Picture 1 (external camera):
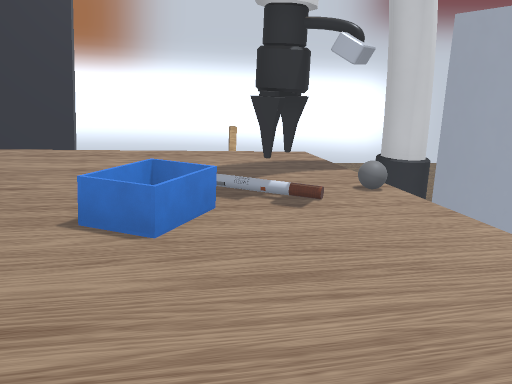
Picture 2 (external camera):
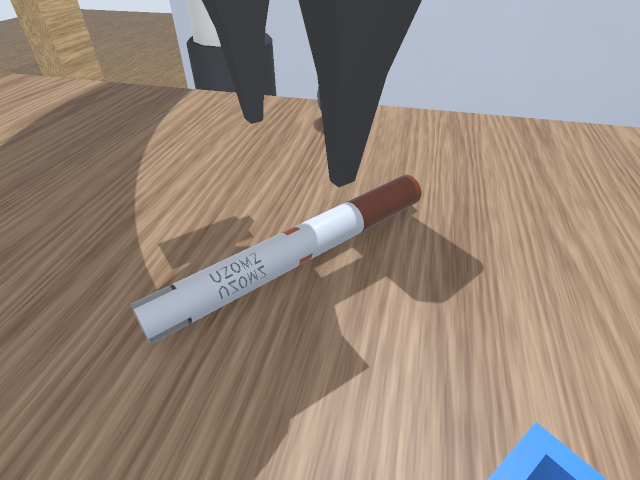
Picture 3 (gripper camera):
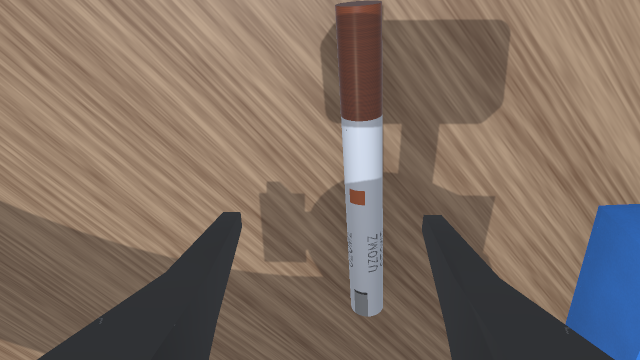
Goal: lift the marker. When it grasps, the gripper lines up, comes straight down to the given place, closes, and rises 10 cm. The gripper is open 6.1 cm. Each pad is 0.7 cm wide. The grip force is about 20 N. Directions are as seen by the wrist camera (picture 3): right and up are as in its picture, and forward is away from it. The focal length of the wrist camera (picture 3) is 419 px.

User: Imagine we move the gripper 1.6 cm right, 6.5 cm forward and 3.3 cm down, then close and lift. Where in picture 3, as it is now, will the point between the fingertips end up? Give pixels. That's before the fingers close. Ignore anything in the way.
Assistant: (361, 273)

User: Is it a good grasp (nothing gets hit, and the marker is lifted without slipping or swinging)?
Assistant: Yes
